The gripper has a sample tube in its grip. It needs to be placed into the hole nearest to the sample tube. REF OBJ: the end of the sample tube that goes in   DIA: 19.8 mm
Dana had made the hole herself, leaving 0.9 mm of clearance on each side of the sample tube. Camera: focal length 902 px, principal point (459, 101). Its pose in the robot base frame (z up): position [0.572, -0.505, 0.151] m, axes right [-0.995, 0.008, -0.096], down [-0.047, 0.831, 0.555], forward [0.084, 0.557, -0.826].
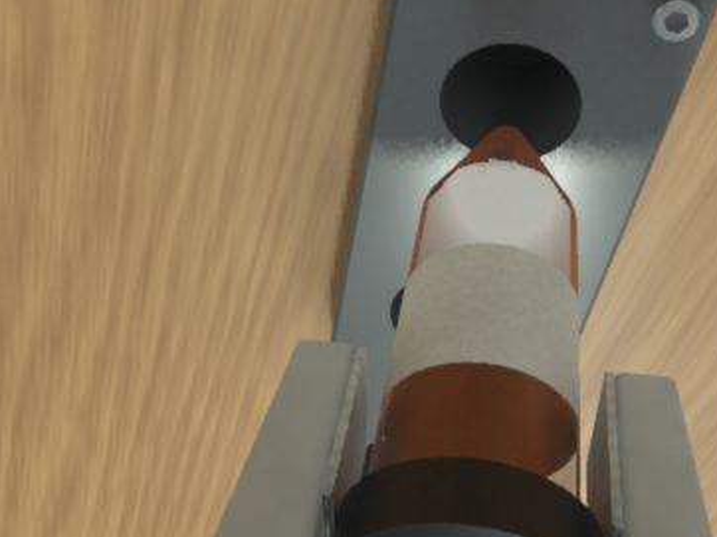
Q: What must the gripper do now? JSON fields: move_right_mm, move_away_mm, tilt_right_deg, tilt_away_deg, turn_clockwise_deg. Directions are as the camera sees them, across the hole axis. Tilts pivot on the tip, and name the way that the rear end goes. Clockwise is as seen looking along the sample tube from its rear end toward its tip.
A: {"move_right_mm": 0.1, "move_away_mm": 0.3, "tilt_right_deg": 0, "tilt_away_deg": 0, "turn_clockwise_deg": 0}
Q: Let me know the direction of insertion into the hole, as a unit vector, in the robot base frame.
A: [0.00, 0.00, -1.00]
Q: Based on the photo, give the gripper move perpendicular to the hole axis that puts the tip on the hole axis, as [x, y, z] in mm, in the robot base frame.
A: [0.0, 0.3, 0.0]
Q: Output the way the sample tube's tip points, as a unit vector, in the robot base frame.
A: [0.00, -0.01, -1.00]
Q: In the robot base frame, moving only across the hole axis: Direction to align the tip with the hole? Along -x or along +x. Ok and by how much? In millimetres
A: 0.0 mm
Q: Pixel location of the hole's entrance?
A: (510, 104)
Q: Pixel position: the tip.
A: (506, 139)
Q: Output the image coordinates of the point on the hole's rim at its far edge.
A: (505, 161)
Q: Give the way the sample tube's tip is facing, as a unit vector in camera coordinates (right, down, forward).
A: [0.10, -0.56, 0.82]
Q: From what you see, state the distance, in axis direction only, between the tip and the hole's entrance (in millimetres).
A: 9.4 mm
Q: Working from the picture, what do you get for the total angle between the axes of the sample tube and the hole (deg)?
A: 0°
